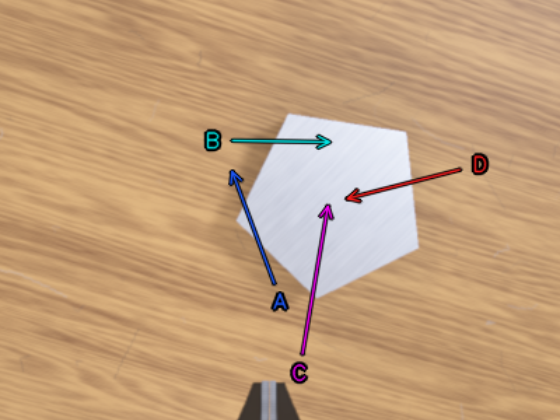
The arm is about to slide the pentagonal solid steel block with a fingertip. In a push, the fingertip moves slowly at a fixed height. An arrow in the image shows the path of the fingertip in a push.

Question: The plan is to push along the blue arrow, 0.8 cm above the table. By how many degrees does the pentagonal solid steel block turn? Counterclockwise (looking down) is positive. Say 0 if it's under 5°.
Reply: -21
